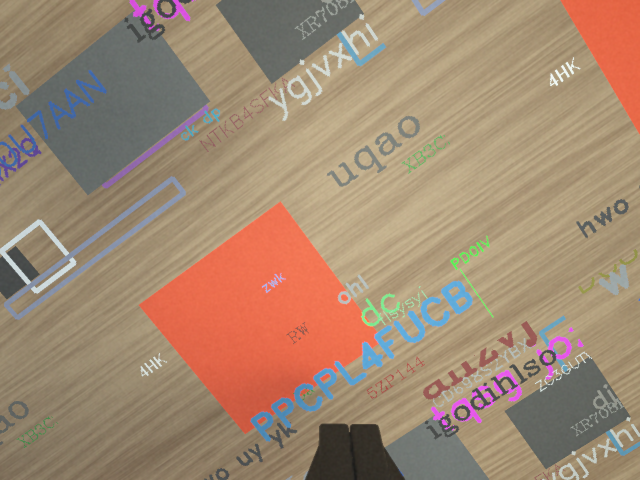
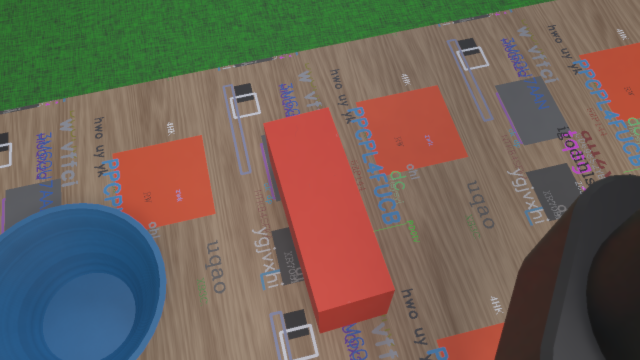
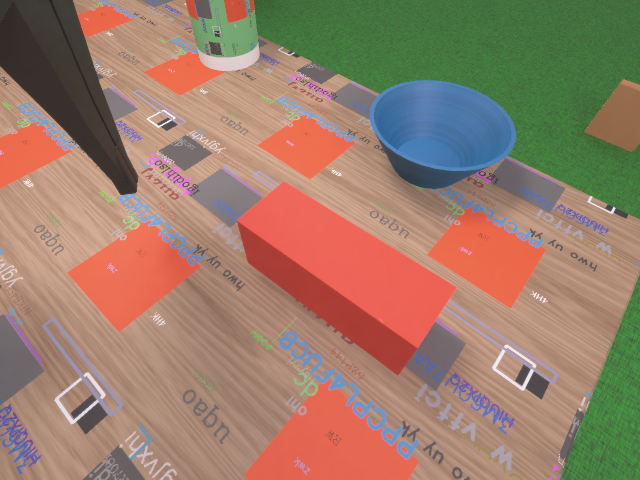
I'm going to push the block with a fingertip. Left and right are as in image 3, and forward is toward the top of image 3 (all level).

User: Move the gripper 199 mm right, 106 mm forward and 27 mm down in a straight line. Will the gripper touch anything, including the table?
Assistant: Yes
